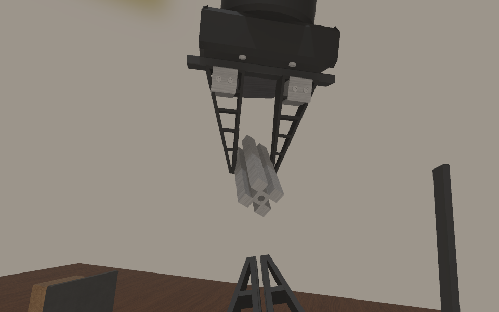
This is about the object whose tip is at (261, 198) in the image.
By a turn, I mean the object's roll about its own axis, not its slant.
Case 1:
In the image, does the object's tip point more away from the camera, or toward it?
Toward
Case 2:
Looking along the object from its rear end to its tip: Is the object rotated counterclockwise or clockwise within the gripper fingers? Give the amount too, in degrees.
Counterclockwise, 29.2°
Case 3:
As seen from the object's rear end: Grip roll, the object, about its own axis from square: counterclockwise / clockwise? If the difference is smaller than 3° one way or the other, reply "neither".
Counterclockwise
